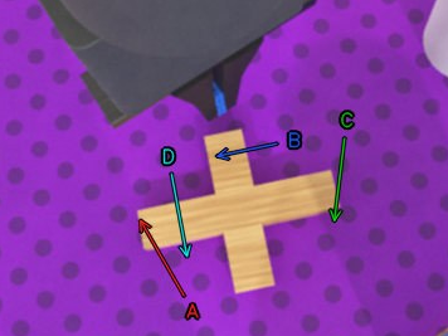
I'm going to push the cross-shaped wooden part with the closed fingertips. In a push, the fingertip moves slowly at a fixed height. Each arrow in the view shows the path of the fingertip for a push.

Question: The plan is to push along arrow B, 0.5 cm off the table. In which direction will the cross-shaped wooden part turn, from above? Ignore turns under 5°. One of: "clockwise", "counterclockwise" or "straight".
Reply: counterclockwise
